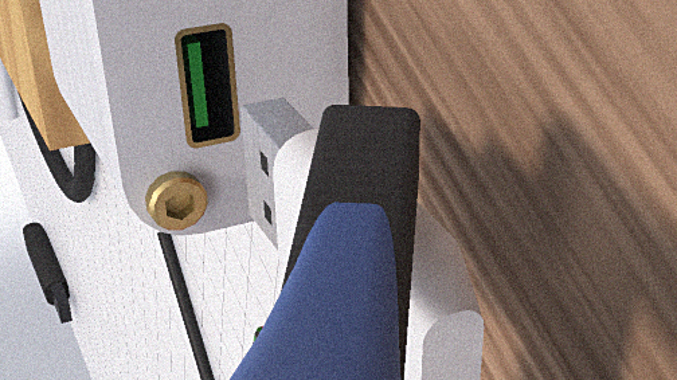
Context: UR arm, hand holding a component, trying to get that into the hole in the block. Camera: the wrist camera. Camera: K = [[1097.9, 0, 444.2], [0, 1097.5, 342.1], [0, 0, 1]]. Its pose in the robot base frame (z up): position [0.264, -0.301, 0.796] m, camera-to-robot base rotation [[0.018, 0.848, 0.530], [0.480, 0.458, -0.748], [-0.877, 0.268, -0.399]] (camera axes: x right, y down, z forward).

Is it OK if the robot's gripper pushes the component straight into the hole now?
Yes. It's lined up and straight, so slide it straight in.

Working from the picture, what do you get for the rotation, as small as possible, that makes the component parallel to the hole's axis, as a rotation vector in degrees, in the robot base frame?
[0, 0, 0]

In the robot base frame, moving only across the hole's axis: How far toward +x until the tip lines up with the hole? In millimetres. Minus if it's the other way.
0

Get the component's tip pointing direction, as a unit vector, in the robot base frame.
[-0.12, -0.99, 0.00]

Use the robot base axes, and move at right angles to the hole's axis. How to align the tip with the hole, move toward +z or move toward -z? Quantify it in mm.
0 mm

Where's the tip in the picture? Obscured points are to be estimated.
(266,156)

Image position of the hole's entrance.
(208,87)

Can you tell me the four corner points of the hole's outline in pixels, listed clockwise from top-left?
(180,35), (225,28), (235,135), (192,143)

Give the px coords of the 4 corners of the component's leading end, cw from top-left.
(239,104), (284,95), (290,205), (248,215)

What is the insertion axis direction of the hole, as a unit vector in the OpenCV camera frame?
[-0.48, -0.55, 0.68]

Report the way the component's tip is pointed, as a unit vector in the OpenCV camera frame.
[-0.48, -0.55, 0.68]

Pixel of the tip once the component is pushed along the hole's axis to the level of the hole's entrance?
(208,89)
